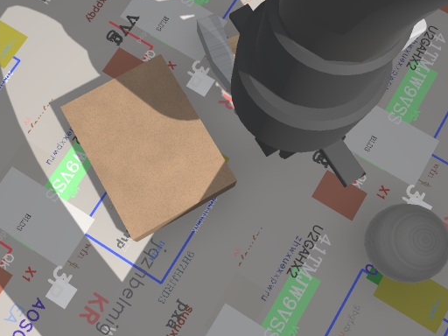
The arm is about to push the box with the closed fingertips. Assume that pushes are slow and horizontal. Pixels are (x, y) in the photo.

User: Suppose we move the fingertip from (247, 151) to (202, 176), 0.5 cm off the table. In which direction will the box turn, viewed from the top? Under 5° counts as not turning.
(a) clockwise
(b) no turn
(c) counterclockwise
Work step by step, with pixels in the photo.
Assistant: In the photo, it goes mostly left.
The center of mass is at (148, 147).
The push's line passes below the center of mass.
Pushing left, below the center of mass, turns it clockwise.
Answer: a
